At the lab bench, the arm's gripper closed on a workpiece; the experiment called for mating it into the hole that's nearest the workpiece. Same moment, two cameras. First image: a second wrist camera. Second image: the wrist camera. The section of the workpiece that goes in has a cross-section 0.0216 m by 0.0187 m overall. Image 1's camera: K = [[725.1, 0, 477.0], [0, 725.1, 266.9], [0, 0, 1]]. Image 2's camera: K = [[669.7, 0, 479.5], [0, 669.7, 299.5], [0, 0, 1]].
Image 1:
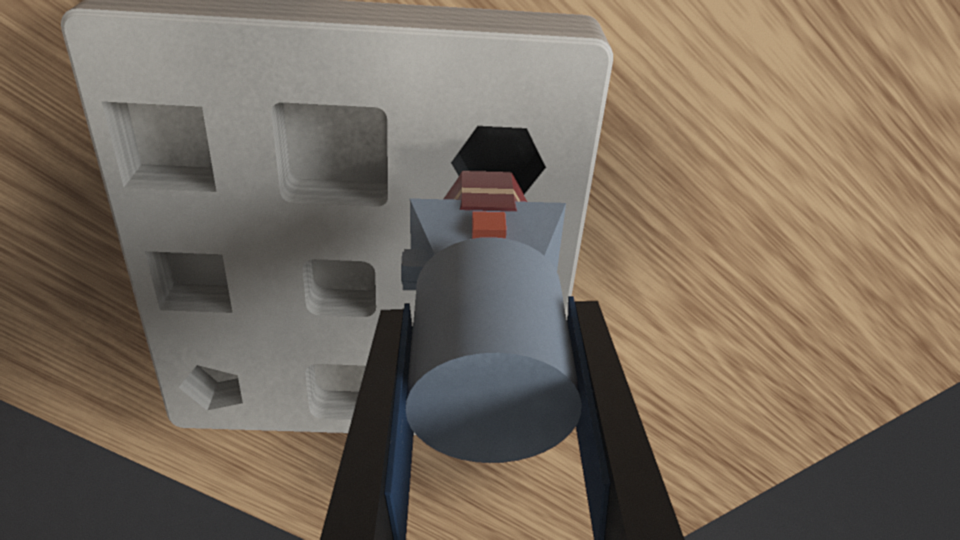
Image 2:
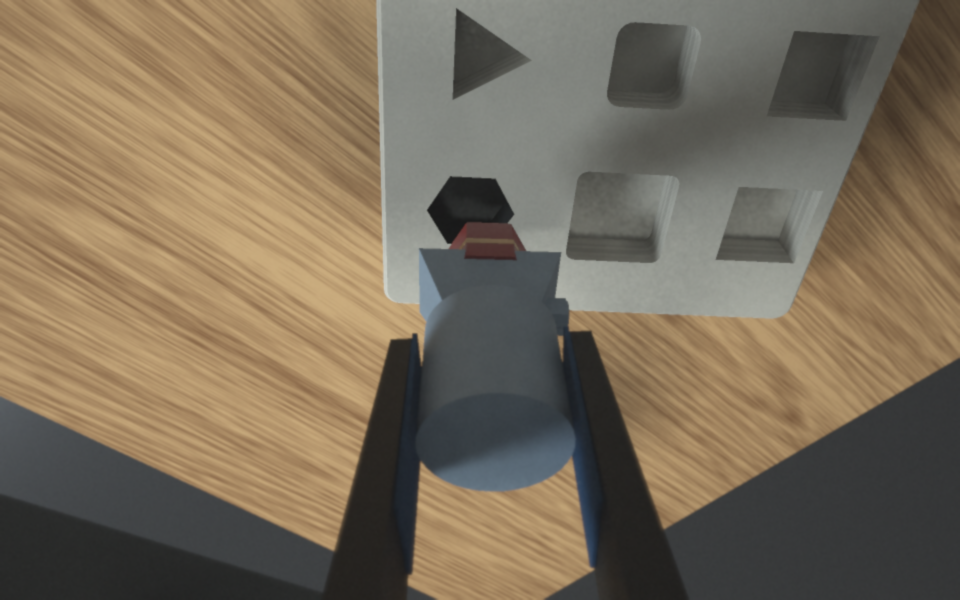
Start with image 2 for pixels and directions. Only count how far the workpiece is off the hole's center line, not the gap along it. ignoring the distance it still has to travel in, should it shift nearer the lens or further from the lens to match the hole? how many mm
nearer the lens, 1 mm

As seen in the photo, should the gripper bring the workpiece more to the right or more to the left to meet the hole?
It should bring it more to the left.
